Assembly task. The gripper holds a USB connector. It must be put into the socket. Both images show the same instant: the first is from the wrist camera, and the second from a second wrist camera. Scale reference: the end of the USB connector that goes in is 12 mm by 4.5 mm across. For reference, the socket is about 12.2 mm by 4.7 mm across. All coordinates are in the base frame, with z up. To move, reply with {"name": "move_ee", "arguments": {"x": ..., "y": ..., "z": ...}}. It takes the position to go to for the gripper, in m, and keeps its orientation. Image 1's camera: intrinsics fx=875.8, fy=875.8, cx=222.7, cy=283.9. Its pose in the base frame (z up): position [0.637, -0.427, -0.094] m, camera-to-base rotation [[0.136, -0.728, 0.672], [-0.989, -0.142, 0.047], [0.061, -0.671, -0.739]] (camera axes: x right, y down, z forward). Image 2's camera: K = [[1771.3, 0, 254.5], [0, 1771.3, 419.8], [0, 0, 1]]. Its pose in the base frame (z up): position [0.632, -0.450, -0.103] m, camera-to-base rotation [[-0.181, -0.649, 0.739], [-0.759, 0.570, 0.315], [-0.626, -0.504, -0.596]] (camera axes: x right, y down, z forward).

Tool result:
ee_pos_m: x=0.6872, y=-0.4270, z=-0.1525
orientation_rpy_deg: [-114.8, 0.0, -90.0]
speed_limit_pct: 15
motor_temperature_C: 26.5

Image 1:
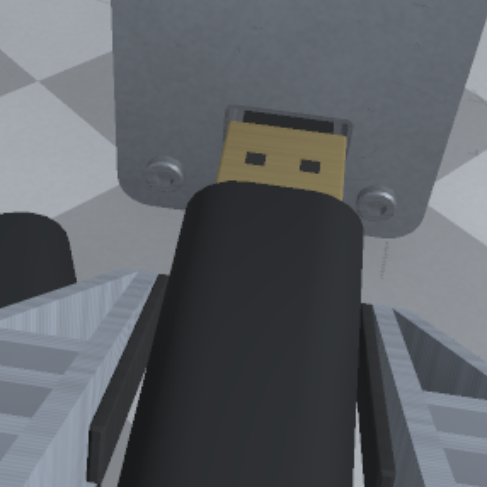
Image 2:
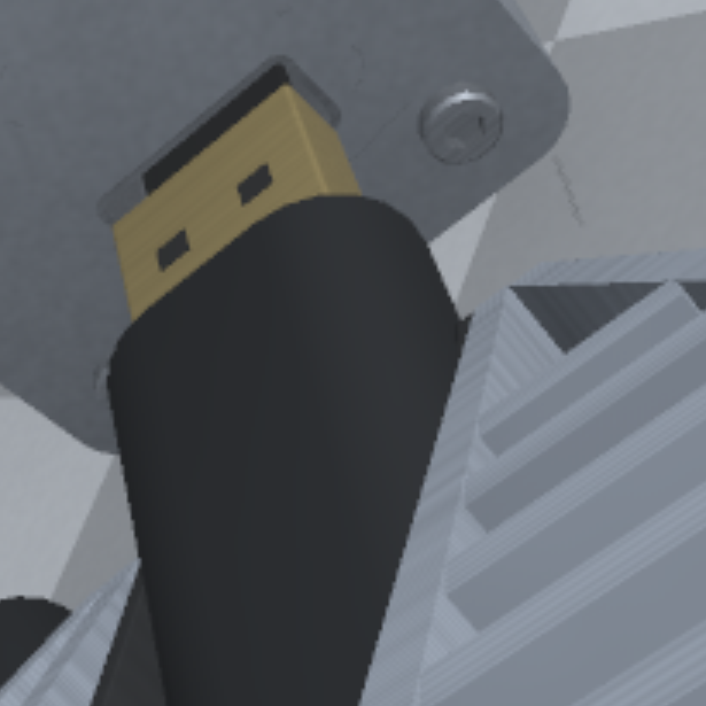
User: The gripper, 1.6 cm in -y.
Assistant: {"name": "move_ee", "arguments": {"x": 0.6872, "y": -0.4430, "z": -0.1525}}
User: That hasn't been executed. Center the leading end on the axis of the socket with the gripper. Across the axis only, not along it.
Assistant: {"name": "move_ee", "arguments": {"x": 0.6872, "y": -0.4270, "z": -0.1525}}
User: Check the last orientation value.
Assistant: [-114.8, 0.0, -90.0]
